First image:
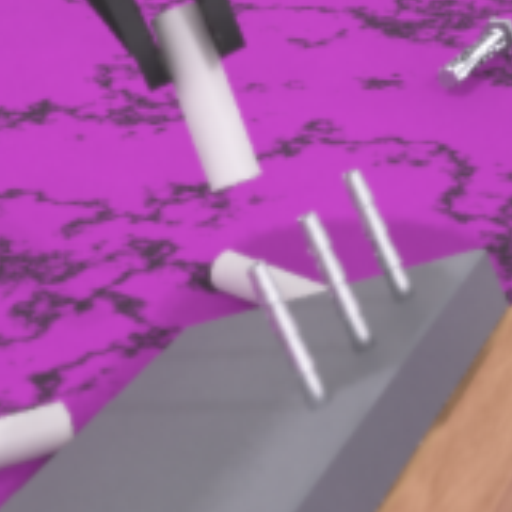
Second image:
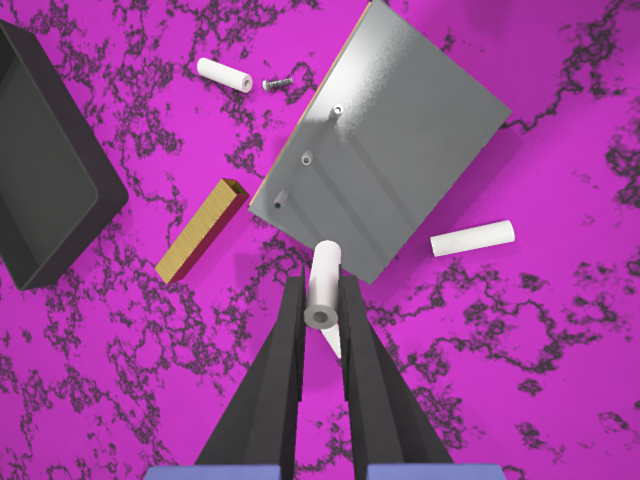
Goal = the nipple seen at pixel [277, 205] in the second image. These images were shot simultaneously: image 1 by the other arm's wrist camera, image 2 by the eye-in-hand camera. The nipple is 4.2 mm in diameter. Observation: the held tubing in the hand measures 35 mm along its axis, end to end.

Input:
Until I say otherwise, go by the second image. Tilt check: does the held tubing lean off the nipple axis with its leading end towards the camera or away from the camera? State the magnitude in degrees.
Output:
Towards, 11.6°

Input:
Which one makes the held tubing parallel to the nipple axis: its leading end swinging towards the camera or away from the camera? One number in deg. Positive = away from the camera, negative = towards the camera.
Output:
11.6

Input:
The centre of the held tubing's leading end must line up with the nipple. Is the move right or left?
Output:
Left

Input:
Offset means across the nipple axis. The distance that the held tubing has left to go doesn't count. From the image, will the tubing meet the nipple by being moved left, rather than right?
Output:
Yes

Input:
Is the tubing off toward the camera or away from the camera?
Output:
away from the camera

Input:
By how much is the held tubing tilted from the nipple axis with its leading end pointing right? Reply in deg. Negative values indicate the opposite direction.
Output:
3.0

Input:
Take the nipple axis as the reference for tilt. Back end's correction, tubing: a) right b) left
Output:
a
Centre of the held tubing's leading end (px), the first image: [236, 183]
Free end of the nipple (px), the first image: [350, 173]
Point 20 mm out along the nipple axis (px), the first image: [305, 71]
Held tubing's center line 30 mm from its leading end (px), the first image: [183, 36]
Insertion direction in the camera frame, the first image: [0.43, 0.87, 0.25]
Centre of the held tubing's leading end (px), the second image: [328, 251]
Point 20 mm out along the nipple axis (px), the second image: [269, 220]
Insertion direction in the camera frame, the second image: [0.00, -0.35, 0.94]
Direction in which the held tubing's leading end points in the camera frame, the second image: [0.09, -0.52, 0.85]
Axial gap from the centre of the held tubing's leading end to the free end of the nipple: 4 mm
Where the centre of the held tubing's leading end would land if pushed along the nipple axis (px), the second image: [327, 247]
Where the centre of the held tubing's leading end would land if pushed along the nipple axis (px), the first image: [245, 202]

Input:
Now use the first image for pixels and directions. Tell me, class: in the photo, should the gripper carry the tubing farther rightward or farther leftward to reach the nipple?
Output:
It should carry it farther rightward.

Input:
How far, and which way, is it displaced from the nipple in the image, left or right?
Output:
20 mm left
